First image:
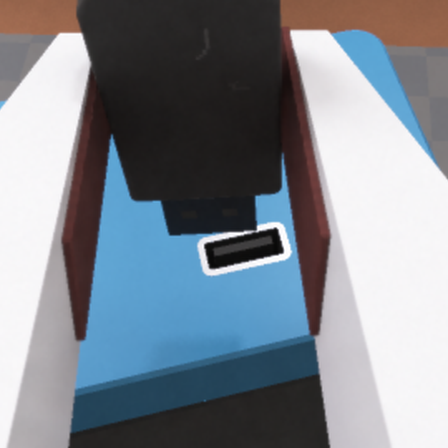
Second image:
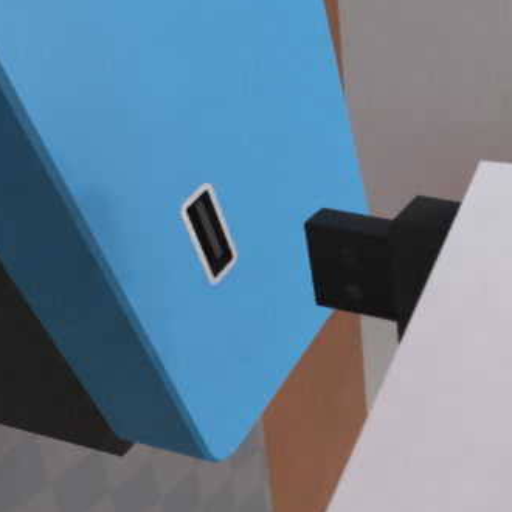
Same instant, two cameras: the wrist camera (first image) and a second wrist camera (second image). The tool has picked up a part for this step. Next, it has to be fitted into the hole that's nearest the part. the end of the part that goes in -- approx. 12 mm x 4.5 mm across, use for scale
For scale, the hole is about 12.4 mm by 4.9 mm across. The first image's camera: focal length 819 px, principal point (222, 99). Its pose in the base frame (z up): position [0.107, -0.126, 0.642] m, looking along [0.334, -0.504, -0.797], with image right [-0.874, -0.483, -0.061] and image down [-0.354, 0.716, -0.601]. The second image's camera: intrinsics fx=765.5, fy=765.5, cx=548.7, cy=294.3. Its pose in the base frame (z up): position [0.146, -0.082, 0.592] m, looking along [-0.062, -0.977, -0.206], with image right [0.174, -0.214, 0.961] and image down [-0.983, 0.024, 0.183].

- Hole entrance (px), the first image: (244, 248)
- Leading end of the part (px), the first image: (212, 219)
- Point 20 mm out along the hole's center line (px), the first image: (238, 183)
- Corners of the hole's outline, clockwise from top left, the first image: (203, 243), (277, 226), (285, 253), (209, 270)
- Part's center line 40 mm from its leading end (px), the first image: (183, 20)
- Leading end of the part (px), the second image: (318, 256)
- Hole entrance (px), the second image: (210, 234)
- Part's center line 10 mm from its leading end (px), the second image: (391, 271)
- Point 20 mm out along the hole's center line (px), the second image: (340, 259)
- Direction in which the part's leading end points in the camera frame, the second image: [-0.96, -0.18, 0.21]
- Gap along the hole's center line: 20.5 mm
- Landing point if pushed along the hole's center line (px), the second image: (177, 229)
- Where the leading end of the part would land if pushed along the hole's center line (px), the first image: (221, 283)

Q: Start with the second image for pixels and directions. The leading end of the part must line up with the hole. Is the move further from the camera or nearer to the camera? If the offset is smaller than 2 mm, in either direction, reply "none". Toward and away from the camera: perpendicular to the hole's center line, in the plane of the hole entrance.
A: Further

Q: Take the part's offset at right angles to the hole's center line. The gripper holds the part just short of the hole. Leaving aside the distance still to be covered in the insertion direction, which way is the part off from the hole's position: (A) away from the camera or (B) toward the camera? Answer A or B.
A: B

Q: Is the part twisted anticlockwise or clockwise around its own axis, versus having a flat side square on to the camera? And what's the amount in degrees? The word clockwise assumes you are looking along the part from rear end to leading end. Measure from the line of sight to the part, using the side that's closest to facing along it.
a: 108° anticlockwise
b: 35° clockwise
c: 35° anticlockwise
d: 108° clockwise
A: c

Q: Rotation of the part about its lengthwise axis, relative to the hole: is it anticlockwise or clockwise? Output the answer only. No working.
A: Clockwise

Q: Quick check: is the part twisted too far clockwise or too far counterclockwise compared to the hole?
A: clockwise

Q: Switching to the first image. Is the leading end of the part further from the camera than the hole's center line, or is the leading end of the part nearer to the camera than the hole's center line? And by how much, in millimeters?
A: Nearer, 5.5 mm
